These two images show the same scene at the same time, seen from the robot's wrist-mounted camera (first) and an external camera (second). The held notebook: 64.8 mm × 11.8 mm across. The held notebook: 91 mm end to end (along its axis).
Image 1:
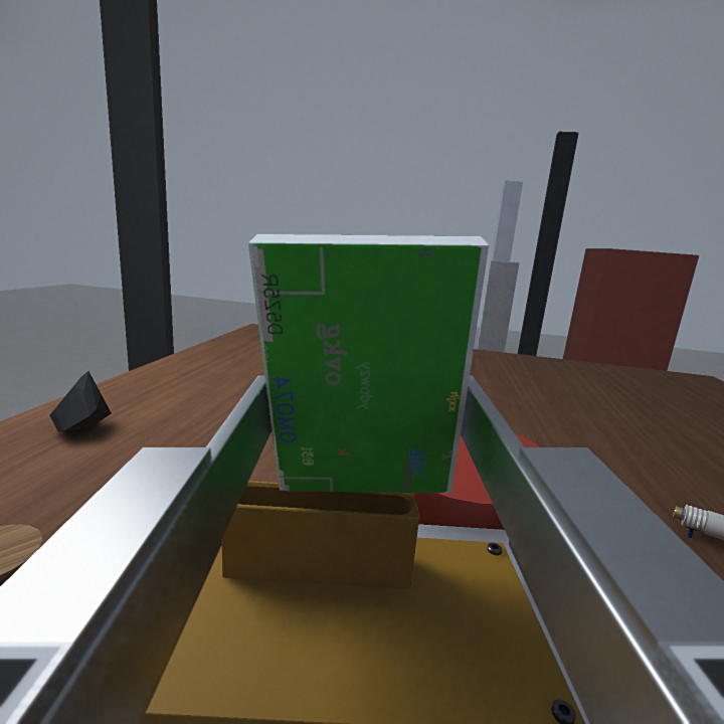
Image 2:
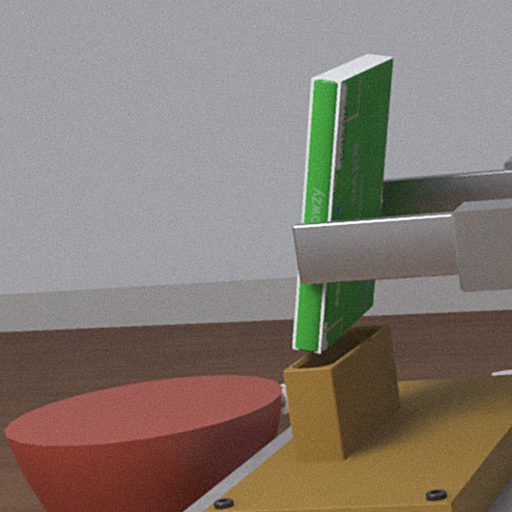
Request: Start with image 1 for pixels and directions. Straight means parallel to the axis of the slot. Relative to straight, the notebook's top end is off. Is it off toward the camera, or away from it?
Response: toward
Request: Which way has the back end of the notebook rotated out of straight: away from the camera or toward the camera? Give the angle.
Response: Toward the camera, 14°
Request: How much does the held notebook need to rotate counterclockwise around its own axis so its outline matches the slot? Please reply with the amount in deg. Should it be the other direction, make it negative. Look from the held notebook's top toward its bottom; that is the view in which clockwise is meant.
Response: 0
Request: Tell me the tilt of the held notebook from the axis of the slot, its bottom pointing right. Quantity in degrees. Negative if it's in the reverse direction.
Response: +4
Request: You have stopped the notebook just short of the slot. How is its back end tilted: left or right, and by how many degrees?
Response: Left, 4°
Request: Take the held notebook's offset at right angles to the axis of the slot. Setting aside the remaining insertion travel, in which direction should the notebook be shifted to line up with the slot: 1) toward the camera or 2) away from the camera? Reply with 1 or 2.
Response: 1
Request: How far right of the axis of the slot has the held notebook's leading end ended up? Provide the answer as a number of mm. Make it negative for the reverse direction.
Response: +15.1
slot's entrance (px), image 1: [322, 497]
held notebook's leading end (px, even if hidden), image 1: [364, 481]
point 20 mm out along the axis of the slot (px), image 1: [325, 448]
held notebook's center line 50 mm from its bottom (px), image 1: [365, 368]
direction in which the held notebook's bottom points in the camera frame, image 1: [-0.01, 0.87, 0.49]
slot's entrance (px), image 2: [339, 346]
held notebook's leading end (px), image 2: [334, 326]
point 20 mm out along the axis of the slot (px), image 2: [331, 288]
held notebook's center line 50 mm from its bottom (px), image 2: [345, 186]
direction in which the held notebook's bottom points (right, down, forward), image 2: [-0.06, 0.97, 0.25]
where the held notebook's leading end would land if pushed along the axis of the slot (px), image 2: [336, 338]
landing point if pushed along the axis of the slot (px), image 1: [363, 491]
